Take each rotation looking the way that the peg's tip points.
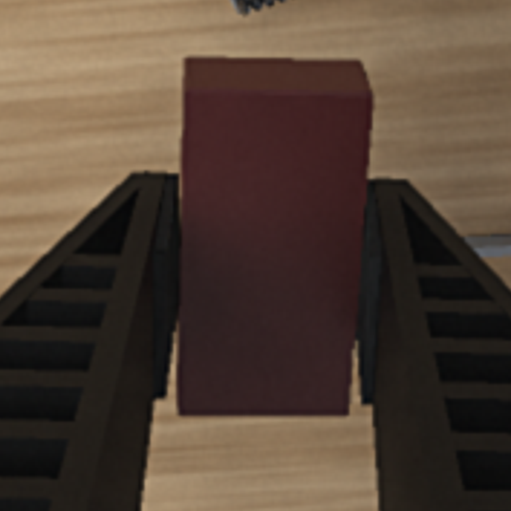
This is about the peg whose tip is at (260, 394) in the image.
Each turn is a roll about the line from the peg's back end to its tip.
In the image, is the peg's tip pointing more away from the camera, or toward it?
Away
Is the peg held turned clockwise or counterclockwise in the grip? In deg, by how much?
Counterclockwise, 5 degrees
